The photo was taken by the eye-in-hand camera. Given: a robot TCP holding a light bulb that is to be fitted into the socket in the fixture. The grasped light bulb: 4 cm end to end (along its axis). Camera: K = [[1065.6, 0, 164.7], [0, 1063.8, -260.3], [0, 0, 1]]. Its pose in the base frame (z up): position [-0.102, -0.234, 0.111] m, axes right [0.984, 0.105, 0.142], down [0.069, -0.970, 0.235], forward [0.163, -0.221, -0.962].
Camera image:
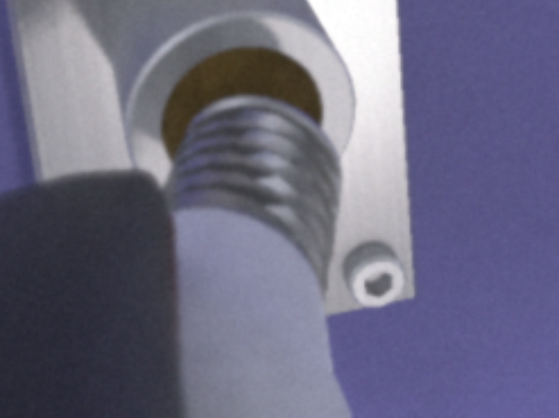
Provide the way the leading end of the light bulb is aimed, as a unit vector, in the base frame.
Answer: [0.40, 0.10, -0.91]

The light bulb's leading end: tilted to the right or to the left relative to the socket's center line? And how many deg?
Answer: 24° right

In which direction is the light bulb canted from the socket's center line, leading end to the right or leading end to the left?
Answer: Right

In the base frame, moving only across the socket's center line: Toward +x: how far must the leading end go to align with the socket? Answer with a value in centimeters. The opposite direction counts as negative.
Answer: -0.02

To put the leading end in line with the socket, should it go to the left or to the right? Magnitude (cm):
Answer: 0.03 cm left

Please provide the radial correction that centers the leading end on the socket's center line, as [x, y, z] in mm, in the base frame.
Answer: [-0.2, -0.1, 0.0]
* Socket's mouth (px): [243, 121]
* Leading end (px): [261, 163]
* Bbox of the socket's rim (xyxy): [160, 46, 323, 193]
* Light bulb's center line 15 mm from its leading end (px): [221, 302]
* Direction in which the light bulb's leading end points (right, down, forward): [0.27, -0.29, 0.92]
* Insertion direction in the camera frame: [-0.14, -0.23, 0.96]
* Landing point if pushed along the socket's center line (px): [245, 120]
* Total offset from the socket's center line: 0.03 cm
